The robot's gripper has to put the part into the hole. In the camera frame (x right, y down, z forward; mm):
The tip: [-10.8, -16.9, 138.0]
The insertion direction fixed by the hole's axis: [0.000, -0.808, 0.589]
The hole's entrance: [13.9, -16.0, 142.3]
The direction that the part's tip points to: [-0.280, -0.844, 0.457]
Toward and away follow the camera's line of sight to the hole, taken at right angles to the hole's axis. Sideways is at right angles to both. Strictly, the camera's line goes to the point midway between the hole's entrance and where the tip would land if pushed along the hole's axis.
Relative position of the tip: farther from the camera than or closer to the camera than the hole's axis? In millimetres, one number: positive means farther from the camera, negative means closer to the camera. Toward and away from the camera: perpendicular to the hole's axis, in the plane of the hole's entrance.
-4
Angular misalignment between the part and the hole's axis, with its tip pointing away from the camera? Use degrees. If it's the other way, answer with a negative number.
-8
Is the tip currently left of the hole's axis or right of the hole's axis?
left
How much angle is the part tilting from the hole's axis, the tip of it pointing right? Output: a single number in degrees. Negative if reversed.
-16
